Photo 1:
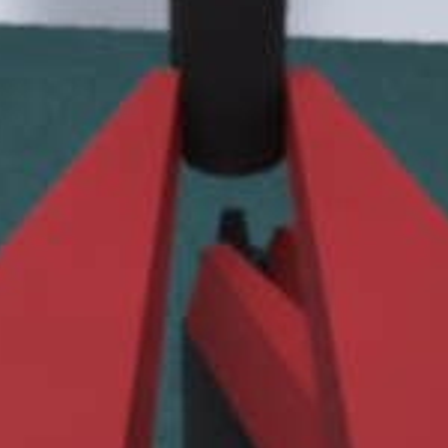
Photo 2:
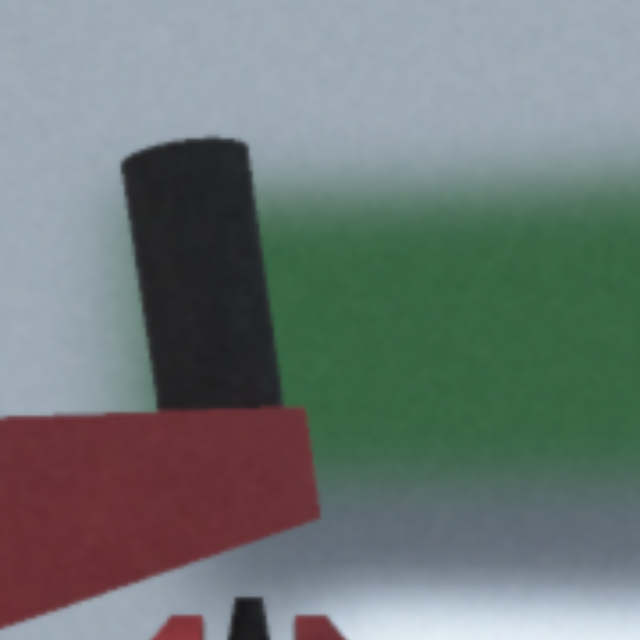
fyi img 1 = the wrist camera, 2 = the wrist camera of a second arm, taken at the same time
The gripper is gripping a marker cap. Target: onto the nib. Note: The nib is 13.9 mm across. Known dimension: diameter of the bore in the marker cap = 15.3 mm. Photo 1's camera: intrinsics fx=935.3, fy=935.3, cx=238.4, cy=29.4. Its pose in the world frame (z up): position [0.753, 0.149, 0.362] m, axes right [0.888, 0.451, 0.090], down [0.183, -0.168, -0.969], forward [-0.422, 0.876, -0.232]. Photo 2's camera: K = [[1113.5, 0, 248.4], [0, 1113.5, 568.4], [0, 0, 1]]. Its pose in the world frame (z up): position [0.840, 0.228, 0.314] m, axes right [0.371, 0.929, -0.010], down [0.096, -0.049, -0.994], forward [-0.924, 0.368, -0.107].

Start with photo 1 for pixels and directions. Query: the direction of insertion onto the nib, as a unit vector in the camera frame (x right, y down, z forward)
[0.02, 0.99, 0.10]
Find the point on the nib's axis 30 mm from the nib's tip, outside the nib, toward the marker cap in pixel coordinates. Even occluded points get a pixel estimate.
(229, 42)
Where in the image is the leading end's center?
(233, 153)
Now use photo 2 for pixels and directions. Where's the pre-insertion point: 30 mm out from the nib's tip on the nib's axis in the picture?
(248, 397)
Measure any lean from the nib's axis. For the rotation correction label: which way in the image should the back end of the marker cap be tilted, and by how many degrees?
Right, 8°
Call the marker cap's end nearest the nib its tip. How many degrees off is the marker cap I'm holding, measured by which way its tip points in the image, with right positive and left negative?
8°
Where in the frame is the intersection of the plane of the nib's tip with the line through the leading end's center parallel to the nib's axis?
(237, 596)
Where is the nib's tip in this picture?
(248, 597)
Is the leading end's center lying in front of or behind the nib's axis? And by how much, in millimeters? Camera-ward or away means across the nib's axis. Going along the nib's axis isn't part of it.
2 mm in front
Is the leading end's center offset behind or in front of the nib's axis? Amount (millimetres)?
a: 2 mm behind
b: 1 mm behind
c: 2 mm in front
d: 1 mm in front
c
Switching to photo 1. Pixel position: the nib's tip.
(232, 210)
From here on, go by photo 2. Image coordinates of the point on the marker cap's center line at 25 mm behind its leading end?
(212, 350)
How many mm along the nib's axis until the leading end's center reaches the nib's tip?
11 mm
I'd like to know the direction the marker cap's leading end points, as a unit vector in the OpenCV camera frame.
[0.14, 0.98, 0.11]
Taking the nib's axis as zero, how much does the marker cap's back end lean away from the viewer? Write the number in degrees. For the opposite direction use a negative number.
-10
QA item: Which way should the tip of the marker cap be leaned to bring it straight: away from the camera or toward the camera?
The tip should be leaned 10° toward the camera.
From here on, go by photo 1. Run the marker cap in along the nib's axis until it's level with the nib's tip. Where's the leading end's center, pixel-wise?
(234, 215)
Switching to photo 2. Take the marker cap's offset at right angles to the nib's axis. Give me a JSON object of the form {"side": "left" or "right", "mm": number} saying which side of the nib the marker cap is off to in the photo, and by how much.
{"side": "left", "mm": 2}
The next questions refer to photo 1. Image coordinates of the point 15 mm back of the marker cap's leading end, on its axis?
(232, 73)
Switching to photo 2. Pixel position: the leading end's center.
(237, 522)
